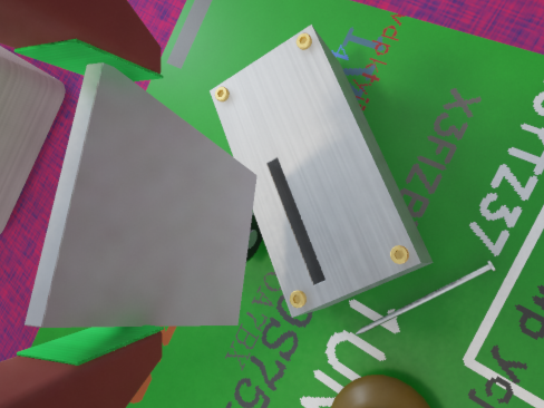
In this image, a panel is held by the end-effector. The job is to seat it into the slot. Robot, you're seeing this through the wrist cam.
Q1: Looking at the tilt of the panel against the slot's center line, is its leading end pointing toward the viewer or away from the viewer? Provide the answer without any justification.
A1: Away
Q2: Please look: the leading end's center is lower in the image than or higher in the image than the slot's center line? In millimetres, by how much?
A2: Lower, 12.8 mm
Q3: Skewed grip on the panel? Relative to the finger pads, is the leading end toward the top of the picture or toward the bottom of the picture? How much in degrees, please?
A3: Down, 15°
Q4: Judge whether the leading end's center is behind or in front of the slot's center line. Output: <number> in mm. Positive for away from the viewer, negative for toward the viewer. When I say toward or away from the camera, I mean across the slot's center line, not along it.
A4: 7.7
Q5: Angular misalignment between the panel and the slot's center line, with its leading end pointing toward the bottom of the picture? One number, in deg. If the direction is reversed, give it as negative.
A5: 8
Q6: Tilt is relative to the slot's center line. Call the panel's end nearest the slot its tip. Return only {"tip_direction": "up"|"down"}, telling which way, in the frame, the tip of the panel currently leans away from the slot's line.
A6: {"tip_direction": "down"}
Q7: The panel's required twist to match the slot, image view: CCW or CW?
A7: CCW
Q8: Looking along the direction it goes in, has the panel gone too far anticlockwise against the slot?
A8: No
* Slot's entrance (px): (294, 218)
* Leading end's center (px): (242, 247)
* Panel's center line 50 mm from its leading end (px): (148, 213)
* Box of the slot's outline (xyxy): [266, 157, 325, 285]
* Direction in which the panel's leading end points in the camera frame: [0.30, 0.25, 0.92]
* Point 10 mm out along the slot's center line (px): (283, 216)
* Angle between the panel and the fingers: 15°
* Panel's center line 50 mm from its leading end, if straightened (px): (133, 240)
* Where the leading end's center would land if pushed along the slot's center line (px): (273, 248)
